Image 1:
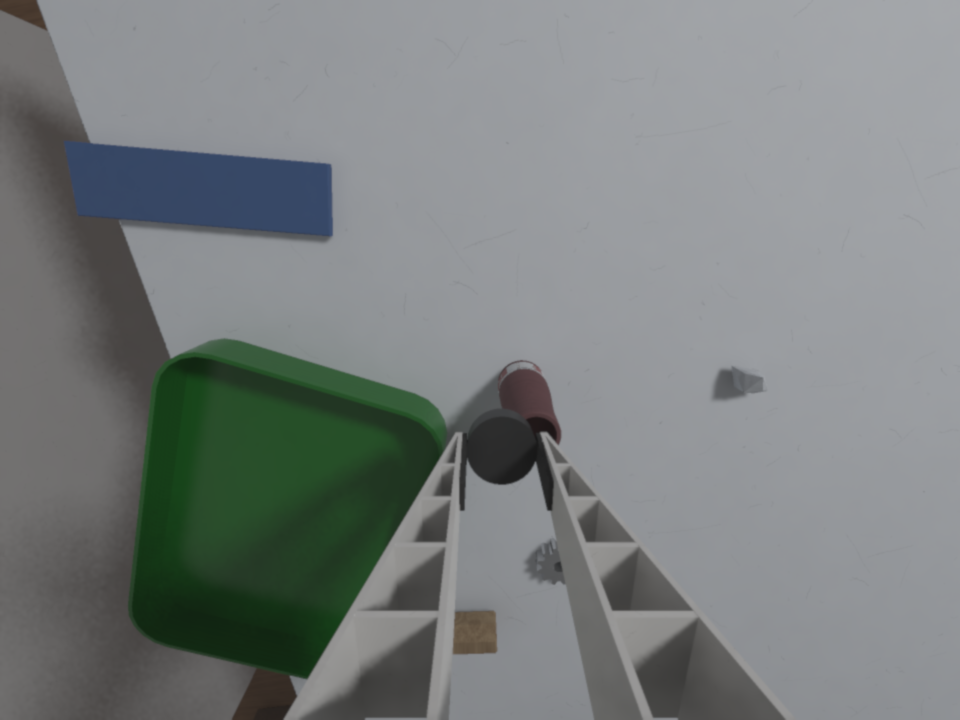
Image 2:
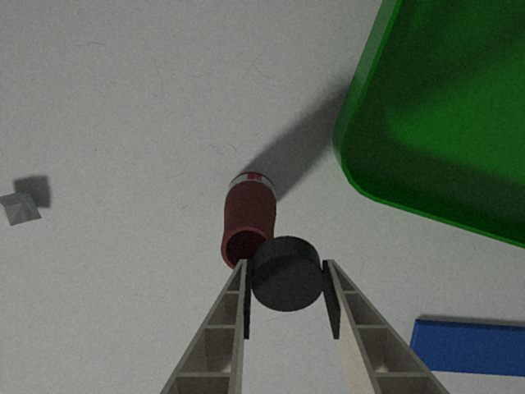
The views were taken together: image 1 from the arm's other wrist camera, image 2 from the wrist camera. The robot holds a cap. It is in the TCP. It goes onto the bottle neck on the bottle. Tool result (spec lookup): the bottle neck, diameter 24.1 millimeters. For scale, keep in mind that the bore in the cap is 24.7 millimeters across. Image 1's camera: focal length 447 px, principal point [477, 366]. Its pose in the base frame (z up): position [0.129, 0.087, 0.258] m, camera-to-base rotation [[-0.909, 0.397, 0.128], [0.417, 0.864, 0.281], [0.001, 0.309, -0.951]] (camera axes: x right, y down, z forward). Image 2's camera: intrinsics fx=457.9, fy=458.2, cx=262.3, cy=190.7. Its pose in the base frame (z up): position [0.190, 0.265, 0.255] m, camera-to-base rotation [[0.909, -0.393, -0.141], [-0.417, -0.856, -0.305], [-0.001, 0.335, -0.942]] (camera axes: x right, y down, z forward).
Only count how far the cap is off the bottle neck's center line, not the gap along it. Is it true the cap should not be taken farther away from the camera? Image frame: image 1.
No
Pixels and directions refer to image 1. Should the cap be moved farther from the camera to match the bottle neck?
Yes
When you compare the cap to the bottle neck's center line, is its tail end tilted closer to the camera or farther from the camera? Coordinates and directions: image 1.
closer
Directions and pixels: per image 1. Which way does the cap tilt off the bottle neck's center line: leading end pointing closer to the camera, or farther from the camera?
farther
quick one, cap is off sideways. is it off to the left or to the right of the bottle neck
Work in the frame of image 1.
to the left
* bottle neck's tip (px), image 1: [535, 436]
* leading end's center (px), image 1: [500, 440]
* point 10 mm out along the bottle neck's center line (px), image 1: [538, 446]
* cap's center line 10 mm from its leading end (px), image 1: [501, 448]
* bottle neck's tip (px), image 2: [247, 250]
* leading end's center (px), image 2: [285, 263]
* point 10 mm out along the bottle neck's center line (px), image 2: [246, 261]
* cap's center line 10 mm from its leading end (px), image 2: [287, 278]
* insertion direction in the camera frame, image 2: [0.00, -0.34, 0.94]
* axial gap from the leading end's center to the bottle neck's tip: 8.3 mm
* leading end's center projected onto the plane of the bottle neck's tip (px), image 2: [285, 254]
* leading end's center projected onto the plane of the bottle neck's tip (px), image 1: [499, 432]
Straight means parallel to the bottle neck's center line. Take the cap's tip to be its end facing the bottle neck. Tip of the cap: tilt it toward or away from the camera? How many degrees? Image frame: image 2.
Away, 9.5°
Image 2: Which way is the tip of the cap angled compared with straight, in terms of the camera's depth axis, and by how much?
Toward the camera, 9.5°
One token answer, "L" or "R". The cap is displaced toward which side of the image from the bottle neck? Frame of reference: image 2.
R
